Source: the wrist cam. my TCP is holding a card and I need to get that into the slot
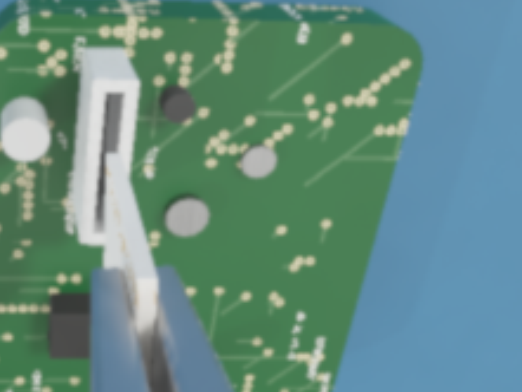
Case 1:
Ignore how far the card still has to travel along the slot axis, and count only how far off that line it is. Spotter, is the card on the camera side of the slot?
No
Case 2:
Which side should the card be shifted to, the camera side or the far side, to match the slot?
The camera side, 6.1 mm.
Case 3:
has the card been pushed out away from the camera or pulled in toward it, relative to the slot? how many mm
pushed out away from the camera, 6.1 mm
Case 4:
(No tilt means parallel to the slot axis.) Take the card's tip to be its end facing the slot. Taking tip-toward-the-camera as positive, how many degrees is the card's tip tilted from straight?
-4 degrees
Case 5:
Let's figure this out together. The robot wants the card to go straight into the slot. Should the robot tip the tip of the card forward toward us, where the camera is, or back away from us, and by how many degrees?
Forward toward us, 4 degrees.
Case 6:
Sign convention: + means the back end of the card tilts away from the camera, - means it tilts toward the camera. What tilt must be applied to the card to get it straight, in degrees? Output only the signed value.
+4
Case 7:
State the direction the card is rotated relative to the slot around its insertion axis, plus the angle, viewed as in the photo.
counterclockwise, 3°
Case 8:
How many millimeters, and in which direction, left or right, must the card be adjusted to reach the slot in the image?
1.8 mm, right
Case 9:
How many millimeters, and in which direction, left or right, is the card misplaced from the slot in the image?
1.8 mm, left
